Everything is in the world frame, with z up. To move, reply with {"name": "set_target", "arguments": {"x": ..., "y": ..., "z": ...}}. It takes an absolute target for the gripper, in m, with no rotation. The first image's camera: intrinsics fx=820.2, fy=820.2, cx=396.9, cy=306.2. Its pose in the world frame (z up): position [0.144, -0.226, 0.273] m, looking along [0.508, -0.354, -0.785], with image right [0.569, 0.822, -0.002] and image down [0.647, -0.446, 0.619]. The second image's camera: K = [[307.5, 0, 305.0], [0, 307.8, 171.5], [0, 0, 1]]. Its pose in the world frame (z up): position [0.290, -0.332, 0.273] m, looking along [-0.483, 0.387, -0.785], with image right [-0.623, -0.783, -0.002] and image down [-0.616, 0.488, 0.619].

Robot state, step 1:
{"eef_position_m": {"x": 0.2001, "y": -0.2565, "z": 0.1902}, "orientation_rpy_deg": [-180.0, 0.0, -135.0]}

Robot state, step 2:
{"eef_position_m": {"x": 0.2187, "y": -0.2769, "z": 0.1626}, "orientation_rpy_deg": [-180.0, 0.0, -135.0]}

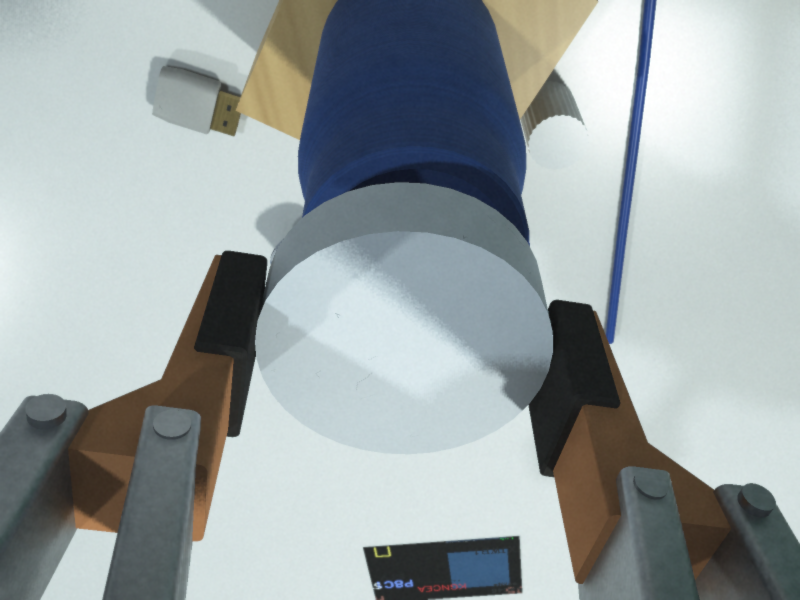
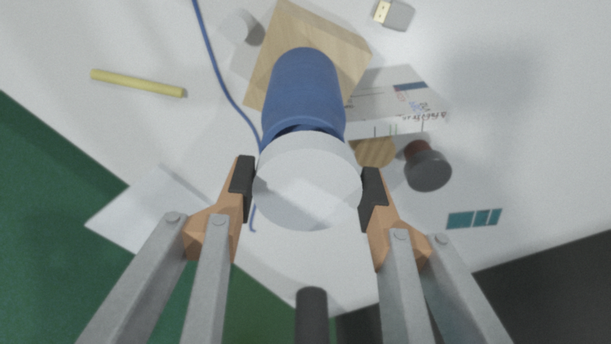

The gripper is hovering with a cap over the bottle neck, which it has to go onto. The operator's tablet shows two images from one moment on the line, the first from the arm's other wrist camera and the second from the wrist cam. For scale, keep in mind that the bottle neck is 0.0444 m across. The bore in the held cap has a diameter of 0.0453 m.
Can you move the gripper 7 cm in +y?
{"name": "set_target", "arguments": {"x": 0.2187, "y": -0.2069, "z": 0.1626}}
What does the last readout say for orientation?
[-180.0, 0.0, -135.0]
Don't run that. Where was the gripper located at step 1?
{"x": 0.2001, "y": -0.2565, "z": 0.1902}
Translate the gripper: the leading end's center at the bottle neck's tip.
{"name": "set_target", "arguments": {"x": 0.2202, "y": -0.2756, "z": 0.1471}}
